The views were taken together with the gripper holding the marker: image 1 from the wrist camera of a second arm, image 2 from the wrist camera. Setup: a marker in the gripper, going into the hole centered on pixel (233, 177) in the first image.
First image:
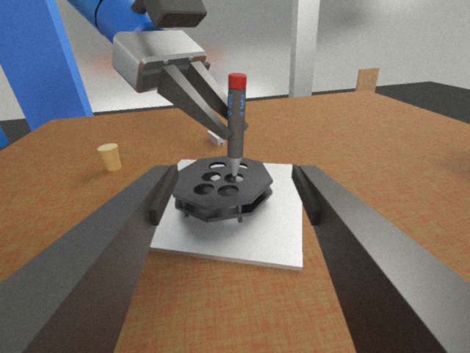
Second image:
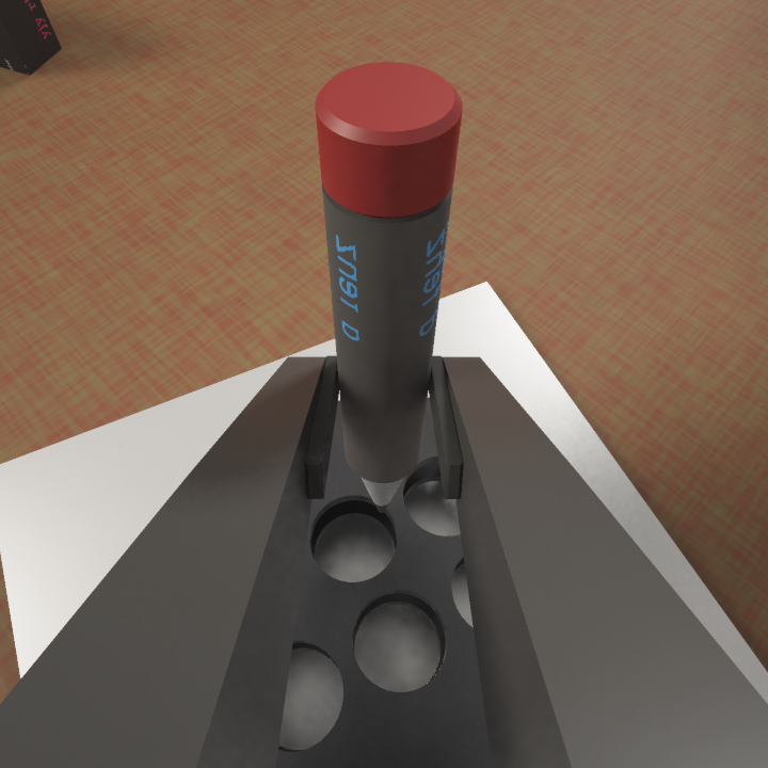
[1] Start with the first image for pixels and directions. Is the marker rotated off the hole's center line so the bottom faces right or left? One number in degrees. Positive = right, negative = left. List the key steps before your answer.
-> Bottom at (234, 180)
50 mm back along its center line: (235, 140)
If it were straight, that would be at (231, 139)
The difference has a component of 3.9 px right
At about 0.97 px/mm, that's 3.9 / 0.97 = 4.0 mm
Its rear end leans asin(4.0 / 50) = 5° that way, so its bottom points left
Final answer: -5
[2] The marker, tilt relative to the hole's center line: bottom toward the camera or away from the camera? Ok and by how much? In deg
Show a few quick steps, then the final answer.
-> If it were straight, the marker would be seen about 59° from end-on
It's seen about 56° from end-on
Its rear end leans 59 - 56 = 3° toward the camera, so its bottom points away from the camera
Final answer: away, 3°
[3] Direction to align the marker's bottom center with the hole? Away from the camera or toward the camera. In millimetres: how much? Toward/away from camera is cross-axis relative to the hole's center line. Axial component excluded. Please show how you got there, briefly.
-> The first image: bottom at (234, 180), hole at (233, 177)
The second image: bottom at (381, 510), hole at (353, 537)
Let g be the gap along the axis, d the offset away from the first image's camera, and s the offset to the right in the first image
s ≈ 0.5 mm
In the first image it looks -3.6 mm out along the axis: 0.87 g + 0.5 d = -3.6
In the second image it looks 8.1 mm across the axis (right is positive): -0.83 d - 0.56 s = 8.1
Solving: g = 1.7 mm, d = -10.1 mm
Final answer: away, 10.1 mm
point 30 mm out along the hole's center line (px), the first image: (232, 154)
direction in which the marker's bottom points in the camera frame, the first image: [-0.03, 0.84, 0.54]
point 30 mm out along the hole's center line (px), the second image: (350, 498)
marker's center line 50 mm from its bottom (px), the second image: (383, 406)
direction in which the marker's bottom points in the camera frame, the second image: [-0.01, 0.58, 0.81]
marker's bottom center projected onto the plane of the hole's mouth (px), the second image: (381, 512)
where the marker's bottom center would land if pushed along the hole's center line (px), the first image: (234, 182)
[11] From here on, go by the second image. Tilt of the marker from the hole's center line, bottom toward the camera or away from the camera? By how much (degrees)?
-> toward, 6°
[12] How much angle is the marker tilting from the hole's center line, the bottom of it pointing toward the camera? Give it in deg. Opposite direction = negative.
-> +6
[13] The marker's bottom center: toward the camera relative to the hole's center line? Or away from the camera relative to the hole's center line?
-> away
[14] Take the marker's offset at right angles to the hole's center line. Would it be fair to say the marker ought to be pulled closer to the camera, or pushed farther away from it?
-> pulled
